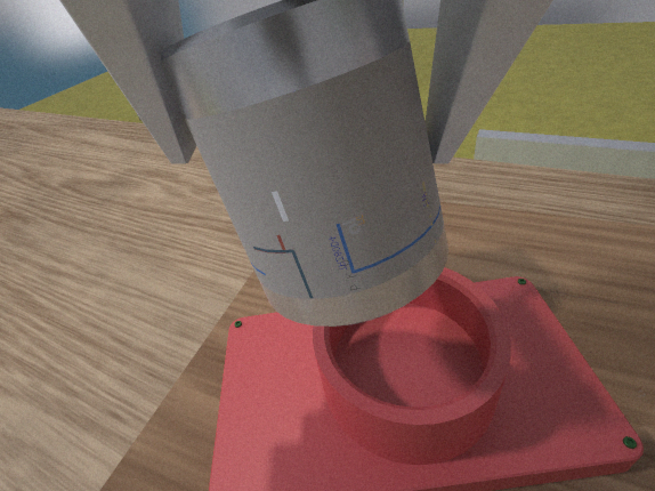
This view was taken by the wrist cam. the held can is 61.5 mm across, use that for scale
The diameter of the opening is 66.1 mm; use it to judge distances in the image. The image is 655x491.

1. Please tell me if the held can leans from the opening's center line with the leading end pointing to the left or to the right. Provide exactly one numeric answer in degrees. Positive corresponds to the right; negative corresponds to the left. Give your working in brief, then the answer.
Leading end at (354, 264)
50 mm back along its center line: (308, 120)
If it were straight, that would be at (339, 126)
The difference has a component of 35.0 px to the left
At about 3.69 px/mm, that's 35.0 / 3.69 = 9.5 mm
Its rear end leans asin(9.5 / 50) = 11° that way, so its leading end points to the right
=> 11
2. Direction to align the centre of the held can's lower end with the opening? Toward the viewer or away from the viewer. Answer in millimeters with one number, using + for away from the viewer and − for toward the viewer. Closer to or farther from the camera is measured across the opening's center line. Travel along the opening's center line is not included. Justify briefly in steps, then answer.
Leading end at (354, 264), opening at (406, 326)
Gap along the axis ≈ 46.7 mm
Pushed straight in, it lands at (363, 345)
Its miss has a component of 18.6 px toward the viewer
Scale that way ≈ 2.06 px/mm
Offset = 18.6 / 2.06 = 9.0 mm
=> 9.0
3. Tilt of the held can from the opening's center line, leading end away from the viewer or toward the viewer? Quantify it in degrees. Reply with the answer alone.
11° toward
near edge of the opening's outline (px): (413, 404)
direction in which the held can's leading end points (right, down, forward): [0.30, 0.85, 0.43]
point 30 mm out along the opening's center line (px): (406, 277)
